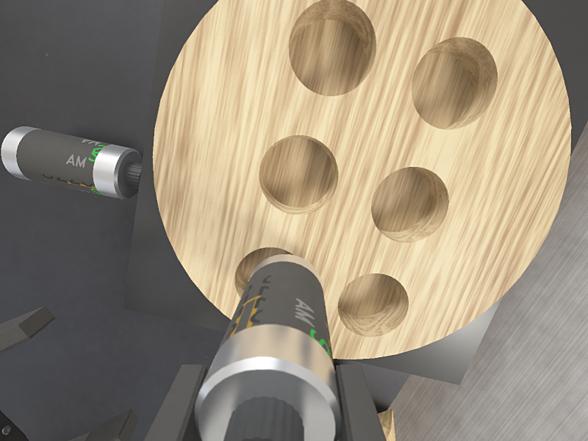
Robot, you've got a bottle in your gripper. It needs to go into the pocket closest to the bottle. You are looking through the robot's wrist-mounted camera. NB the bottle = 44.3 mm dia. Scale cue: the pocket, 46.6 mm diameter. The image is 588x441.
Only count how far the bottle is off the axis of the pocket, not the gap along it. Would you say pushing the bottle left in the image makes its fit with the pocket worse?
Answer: No
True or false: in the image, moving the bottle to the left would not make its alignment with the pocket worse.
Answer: True
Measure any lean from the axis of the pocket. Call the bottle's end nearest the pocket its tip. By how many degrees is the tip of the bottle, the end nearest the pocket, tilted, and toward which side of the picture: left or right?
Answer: 2° to the right
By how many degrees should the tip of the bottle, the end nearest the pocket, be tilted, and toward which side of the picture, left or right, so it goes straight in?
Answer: 2° to the left
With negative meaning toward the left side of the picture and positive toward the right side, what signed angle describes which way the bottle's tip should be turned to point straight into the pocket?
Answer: -2°
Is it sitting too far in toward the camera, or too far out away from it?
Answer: Too far in toward the camera
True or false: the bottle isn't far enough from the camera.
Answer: True
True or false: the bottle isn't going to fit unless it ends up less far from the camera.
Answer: False
